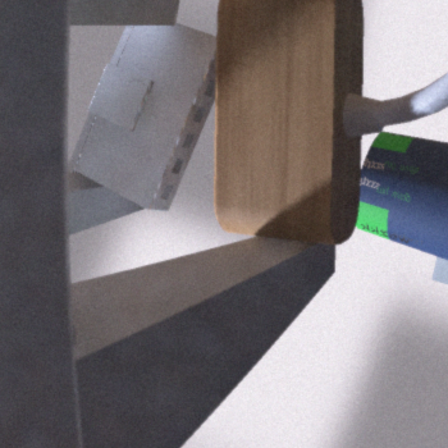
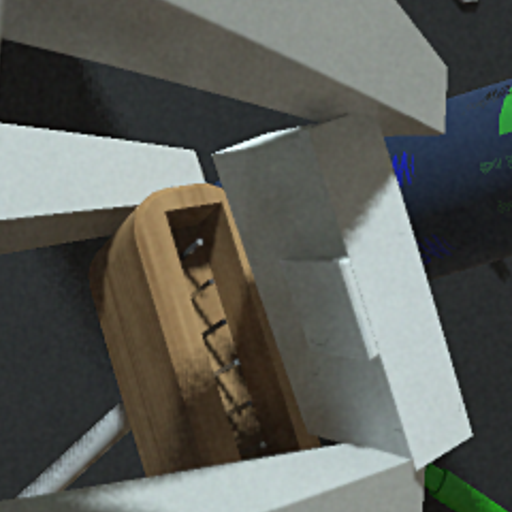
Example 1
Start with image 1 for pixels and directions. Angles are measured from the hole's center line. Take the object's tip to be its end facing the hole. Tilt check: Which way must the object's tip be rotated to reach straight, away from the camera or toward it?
The tip must be rotated 2° toward the camera.
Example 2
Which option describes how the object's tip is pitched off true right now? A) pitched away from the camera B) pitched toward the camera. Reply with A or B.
A
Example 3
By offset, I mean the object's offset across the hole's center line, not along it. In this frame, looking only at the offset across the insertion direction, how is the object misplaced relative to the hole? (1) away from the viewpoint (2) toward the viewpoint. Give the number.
1
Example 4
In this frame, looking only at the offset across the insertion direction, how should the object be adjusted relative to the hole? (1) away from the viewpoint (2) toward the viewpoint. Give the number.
2
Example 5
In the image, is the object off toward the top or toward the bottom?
Bottom
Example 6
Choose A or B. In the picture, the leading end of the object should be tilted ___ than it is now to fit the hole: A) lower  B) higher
B
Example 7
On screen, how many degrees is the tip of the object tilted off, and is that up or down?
19°, down
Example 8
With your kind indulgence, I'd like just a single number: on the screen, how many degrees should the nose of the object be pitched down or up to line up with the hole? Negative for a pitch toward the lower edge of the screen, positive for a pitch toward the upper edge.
+19°
